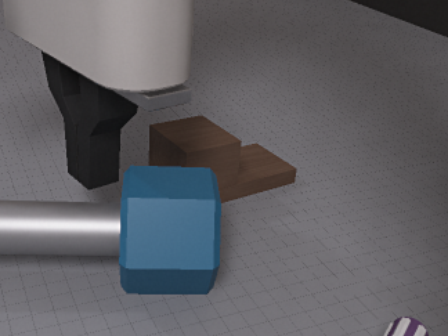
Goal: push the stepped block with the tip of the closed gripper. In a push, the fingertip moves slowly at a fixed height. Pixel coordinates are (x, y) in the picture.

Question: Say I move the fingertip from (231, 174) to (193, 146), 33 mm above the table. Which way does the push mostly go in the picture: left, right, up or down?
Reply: left

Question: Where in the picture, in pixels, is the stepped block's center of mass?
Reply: (207, 164)

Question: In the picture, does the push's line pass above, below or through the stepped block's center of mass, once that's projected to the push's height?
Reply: Below it

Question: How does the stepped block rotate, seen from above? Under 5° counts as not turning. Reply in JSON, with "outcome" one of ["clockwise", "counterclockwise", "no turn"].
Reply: {"outcome": "clockwise"}
